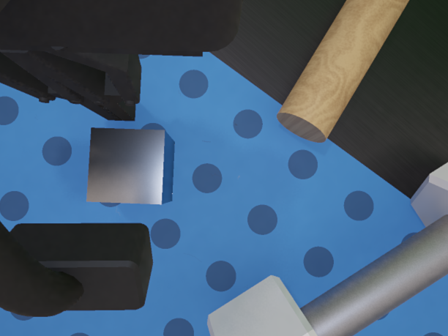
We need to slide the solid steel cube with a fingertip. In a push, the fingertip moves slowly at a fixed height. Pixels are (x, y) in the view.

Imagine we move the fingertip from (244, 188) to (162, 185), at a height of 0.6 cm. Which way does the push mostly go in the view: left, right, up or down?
left

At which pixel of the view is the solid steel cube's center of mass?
(135, 168)

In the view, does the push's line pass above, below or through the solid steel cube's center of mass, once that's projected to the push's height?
Below it

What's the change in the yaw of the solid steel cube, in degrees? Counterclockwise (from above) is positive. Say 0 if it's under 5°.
-7
